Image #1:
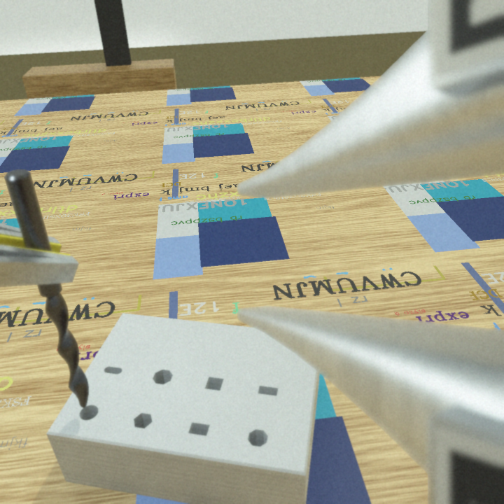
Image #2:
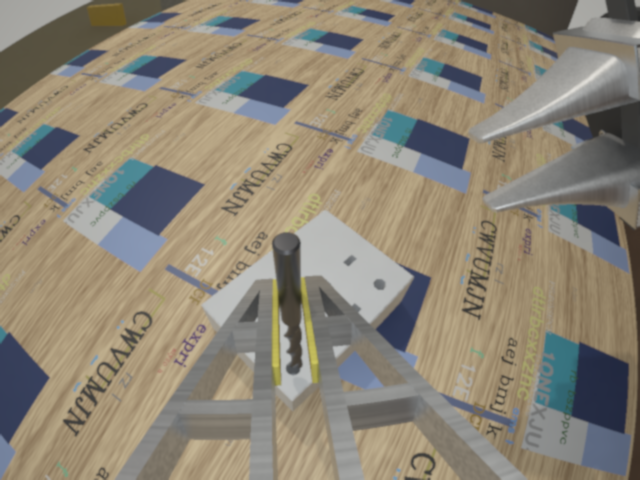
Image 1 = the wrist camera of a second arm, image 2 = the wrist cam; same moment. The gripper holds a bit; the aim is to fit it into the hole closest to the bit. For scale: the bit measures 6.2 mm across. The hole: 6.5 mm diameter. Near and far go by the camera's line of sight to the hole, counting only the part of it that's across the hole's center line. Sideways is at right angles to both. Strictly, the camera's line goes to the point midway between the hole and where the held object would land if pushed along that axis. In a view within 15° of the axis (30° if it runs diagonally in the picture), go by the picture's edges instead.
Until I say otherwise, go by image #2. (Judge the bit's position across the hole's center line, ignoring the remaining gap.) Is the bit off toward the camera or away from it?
toward
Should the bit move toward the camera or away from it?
away
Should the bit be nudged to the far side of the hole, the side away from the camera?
Yes
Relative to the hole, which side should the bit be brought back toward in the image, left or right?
Left
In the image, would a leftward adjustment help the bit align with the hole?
Yes
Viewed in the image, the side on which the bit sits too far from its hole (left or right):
Right
